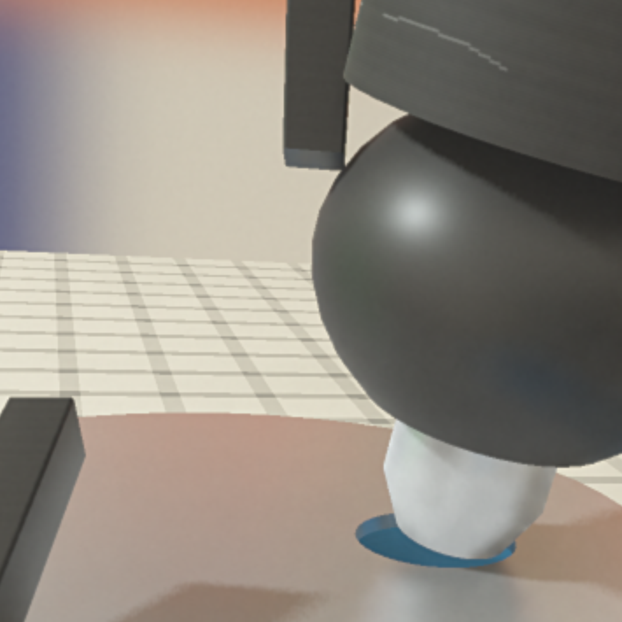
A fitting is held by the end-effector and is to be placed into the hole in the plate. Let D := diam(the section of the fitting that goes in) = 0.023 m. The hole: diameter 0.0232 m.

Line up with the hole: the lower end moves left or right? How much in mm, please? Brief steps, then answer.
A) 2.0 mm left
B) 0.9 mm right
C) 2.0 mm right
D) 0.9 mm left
Lower end at (450, 531), hole at (435, 538)
Gap along the axis ≈ 2.7 mm
Pushed straight in, it lands at (448, 549)
Its miss has a component of 13.9 px right
Scale that way ≈ 7.06 px/mm
Offset = 13.9 / 7.06 = 2.0 mm
Answer: A

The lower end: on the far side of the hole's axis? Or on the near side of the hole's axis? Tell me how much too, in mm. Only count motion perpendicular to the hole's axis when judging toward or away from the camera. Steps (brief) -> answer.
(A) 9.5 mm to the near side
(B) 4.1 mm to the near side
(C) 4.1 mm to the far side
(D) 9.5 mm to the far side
Lower end at (450, 531), hole at (435, 538)
Gap along the axis ≈ 2.7 mm
Pushed straight in, it lands at (448, 549)
Its miss has a component of 10.0 px to the near side
Scale that way ≈ 2.41 px/mm
Offset = 10.0 / 2.41 = 4.1 mm
Answer: B

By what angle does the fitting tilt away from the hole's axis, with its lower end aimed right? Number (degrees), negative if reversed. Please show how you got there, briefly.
Lower end at (450, 531)
50 mm back along its center line: (554, 184)
If it were straight, that would be at (482, 168)
The difference has a component of 71.3 px right
At about 7.78 px/mm, that's 71.3 / 7.78 = 9.2 mm
Its top leans asin(9.2 / 50) = 11° that way, so its lower end points left
Answer: -11

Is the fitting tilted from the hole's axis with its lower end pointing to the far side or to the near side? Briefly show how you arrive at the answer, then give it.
If it were straight, the fitting would be seen about 71° from end-on
It's seen about 66° from end-on
Its top leans 71 - 66 = 5° to the near side, so its lower end points to the far side
Answer: far side

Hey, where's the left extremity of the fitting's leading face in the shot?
(396, 517)

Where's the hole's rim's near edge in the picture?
(432, 566)

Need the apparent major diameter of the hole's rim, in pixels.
161

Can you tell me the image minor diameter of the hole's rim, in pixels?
55

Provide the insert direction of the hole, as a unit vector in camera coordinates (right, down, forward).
[-0.08, 0.96, 0.25]

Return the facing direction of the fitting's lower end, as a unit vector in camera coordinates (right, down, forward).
[-0.26, 0.91, 0.33]
